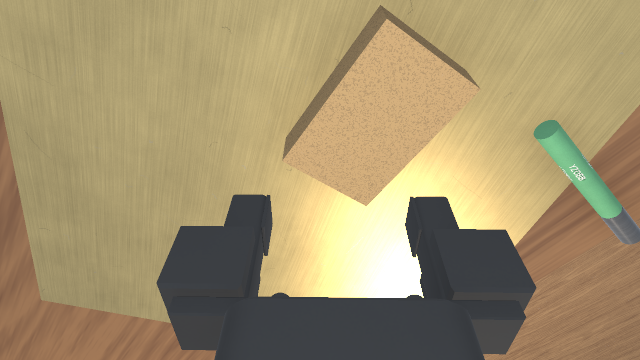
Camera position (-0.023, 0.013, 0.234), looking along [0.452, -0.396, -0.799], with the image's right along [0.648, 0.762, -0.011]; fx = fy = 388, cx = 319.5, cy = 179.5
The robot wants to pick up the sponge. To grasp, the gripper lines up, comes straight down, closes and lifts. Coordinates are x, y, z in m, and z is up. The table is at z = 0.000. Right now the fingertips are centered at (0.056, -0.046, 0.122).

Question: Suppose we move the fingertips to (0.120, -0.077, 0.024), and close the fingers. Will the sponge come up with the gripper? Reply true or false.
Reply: false

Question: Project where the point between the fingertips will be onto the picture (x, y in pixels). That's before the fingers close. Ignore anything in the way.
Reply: (358, 191)

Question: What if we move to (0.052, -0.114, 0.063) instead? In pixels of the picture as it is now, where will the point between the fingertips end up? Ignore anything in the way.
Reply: (237, 195)

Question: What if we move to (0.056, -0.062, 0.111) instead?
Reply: (309, 211)
